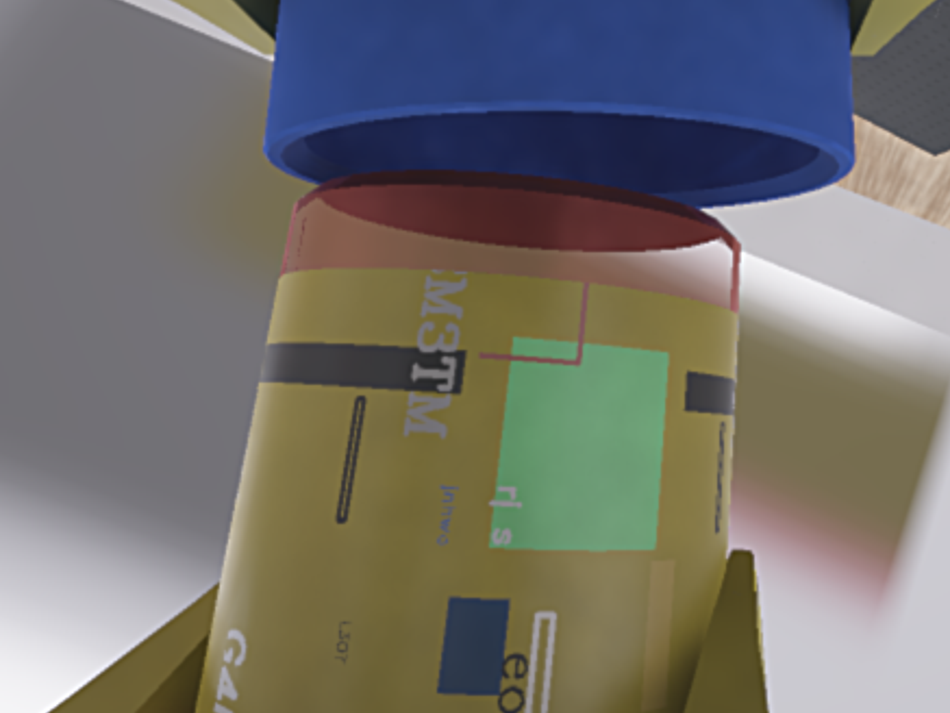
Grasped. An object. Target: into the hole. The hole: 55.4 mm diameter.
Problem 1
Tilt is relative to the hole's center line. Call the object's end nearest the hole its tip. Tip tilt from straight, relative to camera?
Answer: 3° away from the camera.
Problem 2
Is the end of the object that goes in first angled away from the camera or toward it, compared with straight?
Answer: away
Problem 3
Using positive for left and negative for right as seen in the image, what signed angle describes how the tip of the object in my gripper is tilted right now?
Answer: -4°
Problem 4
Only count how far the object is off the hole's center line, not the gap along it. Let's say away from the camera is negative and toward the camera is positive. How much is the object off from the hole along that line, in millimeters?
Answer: -12.1 mm
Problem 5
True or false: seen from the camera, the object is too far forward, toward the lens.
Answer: False
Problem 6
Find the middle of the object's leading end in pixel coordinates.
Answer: (525, 218)
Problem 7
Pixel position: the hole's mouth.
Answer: (567, 174)
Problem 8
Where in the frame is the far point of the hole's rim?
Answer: (562, 209)
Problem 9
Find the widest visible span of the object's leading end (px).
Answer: 410 px
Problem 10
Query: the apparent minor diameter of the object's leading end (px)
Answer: 73 px
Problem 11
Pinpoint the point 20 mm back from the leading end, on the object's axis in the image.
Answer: (505, 392)
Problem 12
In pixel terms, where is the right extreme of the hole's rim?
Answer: (811, 179)
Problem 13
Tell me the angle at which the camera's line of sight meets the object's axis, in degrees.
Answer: 80 degrees
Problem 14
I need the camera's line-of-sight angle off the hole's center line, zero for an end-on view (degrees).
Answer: 80 degrees
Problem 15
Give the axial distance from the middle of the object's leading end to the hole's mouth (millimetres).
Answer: 3.3 mm
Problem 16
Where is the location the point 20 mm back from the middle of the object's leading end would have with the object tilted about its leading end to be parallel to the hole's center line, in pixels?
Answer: (518, 392)
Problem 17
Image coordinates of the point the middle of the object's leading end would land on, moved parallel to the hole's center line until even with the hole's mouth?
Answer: (526, 190)
